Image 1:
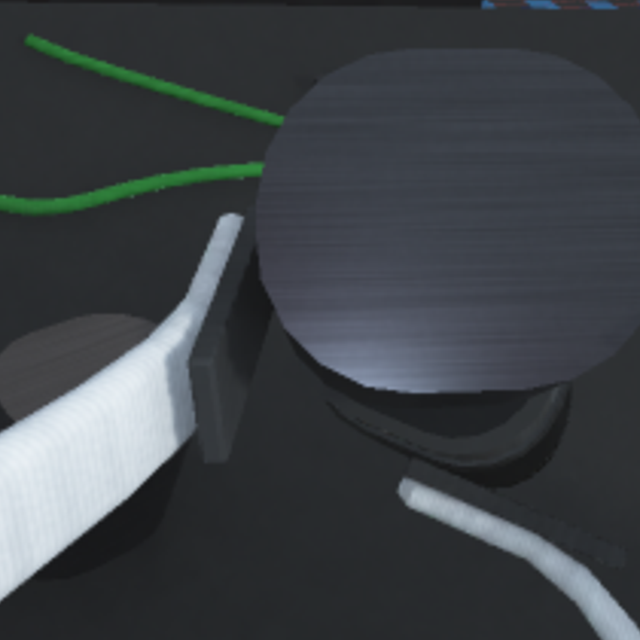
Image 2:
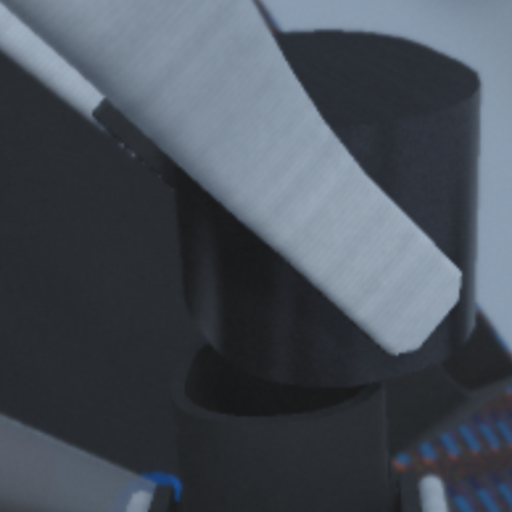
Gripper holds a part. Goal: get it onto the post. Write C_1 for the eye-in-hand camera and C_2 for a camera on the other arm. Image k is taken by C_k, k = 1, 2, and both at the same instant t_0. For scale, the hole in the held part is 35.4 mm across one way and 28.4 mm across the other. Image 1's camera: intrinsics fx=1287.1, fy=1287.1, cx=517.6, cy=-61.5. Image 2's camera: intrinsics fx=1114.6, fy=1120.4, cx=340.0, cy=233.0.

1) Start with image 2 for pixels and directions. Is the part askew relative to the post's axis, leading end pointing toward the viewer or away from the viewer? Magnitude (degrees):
9 deg away

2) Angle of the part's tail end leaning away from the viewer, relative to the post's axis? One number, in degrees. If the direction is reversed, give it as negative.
-9

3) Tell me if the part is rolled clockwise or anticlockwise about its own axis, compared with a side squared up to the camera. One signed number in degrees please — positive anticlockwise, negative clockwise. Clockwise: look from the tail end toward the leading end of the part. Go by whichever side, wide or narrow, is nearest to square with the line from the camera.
+23

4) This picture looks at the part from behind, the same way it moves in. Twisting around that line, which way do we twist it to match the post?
Clockwise.

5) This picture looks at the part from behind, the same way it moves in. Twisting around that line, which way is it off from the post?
Counterclockwise.

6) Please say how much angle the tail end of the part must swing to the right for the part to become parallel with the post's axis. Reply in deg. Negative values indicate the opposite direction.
-1
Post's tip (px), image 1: (430, 323)
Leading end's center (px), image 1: (444, 259)
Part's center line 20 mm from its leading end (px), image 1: (458, 229)
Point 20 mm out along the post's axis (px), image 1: (413, 295)
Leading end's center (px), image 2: (326, 304)
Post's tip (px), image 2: (279, 366)
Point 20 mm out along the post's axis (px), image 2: (268, 215)
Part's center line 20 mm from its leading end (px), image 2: (320, 154)
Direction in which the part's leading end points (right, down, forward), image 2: [0.03, 0.91, 0.41]
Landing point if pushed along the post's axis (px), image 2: (329, 363)
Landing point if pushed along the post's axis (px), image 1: (449, 271)

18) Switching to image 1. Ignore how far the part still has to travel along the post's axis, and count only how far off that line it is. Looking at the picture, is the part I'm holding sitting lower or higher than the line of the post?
higher

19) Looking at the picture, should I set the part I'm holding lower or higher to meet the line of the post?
lower
